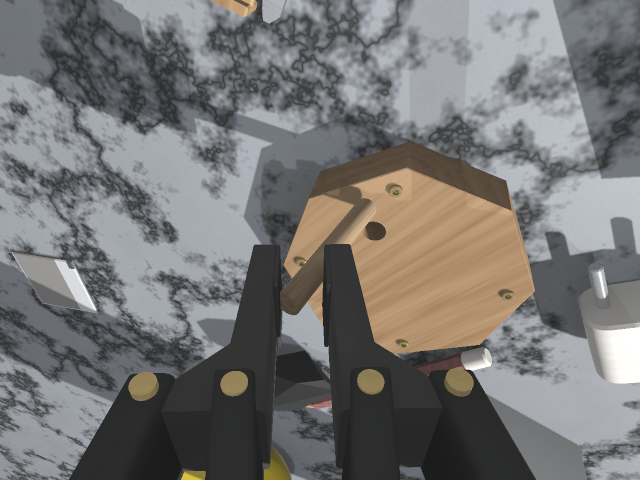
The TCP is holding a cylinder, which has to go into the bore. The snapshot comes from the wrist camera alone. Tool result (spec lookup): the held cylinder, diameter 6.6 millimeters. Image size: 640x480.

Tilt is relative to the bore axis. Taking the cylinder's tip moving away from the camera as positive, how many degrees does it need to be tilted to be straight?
3°
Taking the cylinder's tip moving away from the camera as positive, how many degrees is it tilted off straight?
-3°
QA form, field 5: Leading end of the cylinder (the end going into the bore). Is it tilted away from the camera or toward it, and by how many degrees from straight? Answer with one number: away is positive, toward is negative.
-3°
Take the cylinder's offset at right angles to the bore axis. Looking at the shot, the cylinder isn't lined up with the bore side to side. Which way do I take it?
Right
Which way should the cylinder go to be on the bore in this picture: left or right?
right
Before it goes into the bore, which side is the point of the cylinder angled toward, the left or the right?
It's angled toward the right.
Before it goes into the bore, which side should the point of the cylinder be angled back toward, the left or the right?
It should be angled back toward the left.
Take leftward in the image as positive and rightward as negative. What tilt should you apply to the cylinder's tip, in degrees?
16°
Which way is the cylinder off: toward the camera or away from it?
Toward the camera, 11.1 mm.
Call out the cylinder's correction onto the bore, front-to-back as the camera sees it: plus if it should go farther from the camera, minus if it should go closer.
+11.1 mm
